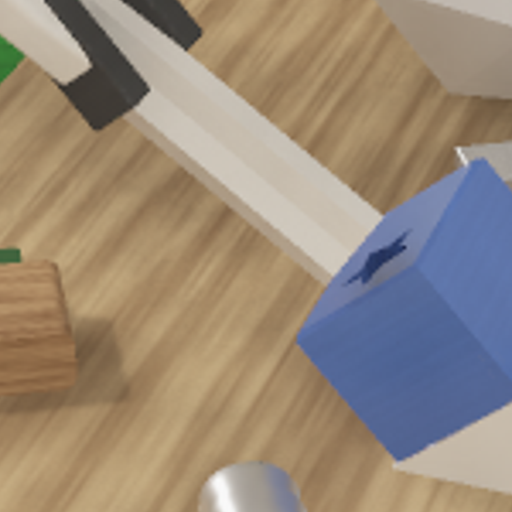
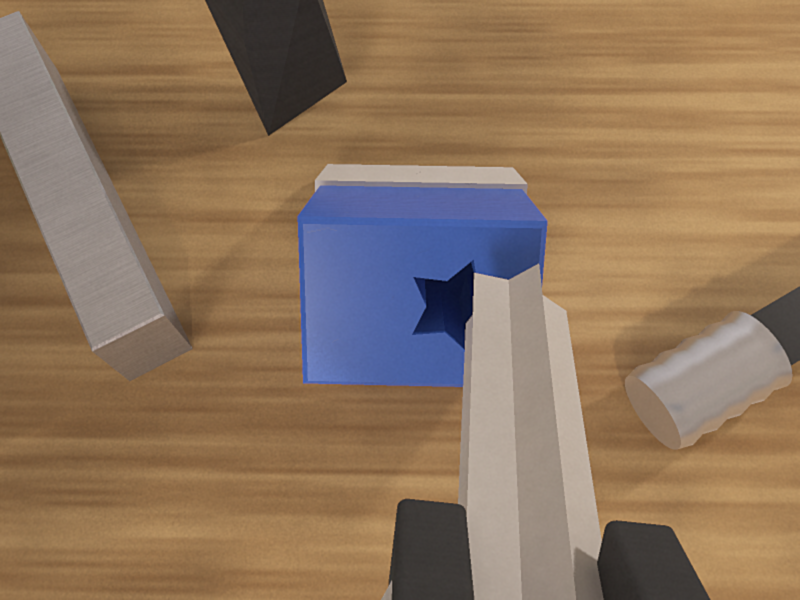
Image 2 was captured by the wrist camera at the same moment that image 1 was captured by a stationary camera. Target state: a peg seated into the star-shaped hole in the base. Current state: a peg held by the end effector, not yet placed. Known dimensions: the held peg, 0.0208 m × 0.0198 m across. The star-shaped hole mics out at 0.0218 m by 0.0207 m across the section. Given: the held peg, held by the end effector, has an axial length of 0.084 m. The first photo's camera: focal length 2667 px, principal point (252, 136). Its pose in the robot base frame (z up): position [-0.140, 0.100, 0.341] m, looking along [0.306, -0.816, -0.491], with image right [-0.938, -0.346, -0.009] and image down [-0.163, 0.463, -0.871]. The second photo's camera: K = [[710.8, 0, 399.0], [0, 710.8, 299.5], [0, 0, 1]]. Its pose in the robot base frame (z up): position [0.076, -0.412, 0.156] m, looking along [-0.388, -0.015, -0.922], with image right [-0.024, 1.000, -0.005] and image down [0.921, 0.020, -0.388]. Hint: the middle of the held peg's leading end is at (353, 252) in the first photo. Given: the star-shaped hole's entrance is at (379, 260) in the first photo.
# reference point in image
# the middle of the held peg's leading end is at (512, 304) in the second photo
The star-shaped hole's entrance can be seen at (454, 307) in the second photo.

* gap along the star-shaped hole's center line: 7.8 mm
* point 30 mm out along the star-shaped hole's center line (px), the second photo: (463, 363)
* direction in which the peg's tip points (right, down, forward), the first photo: [0.77, 0.64, -0.06]

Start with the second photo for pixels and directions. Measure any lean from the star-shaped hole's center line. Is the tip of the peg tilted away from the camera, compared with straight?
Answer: No

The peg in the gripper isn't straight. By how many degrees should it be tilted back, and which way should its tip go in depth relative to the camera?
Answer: 14°, tip away from the camera

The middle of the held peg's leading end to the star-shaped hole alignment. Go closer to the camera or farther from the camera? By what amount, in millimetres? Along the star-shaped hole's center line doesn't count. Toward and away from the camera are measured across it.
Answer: 0.1 mm farther
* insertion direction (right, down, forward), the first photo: [0.63, 0.76, 0.16]
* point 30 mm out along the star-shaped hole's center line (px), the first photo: (297, 162)

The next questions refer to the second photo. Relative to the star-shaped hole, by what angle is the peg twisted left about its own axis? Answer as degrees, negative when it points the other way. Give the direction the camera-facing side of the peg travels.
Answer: -5

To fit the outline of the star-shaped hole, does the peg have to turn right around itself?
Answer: no
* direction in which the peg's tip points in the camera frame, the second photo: [0.10, -0.57, 0.82]
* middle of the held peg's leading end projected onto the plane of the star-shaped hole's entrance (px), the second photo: (508, 292)
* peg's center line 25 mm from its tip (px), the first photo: (269, 182)
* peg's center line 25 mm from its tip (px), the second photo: (516, 384)

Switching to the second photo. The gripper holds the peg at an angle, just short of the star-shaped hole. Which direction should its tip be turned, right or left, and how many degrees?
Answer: Left, 9 degrees

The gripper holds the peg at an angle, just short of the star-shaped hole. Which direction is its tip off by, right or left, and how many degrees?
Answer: Right, 9 degrees
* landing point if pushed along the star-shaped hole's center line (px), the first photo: (375, 278)

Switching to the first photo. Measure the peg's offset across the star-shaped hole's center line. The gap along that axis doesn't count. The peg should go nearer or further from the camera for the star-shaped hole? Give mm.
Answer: Further, 11.5 mm.

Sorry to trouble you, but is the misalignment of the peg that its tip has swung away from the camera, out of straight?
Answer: No

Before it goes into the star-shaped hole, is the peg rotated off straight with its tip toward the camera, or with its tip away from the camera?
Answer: It's rotated with its tip toward the camera.

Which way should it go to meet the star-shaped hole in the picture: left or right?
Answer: Right
